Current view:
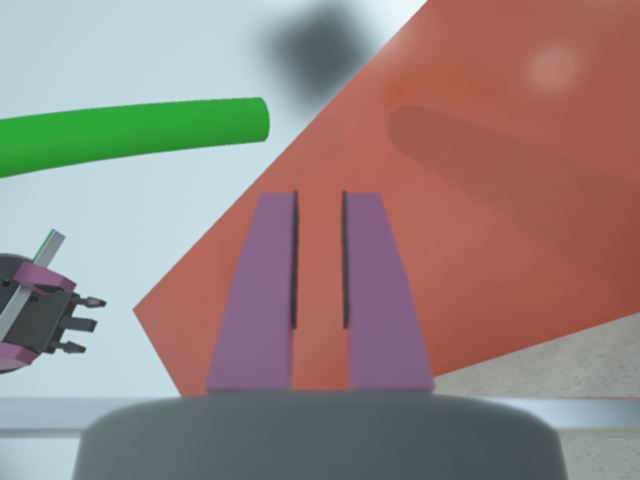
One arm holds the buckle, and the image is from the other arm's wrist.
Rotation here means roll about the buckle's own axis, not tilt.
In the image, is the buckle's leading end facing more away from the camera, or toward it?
toward
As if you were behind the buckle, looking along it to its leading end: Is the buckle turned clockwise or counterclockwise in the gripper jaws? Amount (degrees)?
5 degrees clockwise
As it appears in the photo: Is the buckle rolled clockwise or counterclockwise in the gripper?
counterclockwise
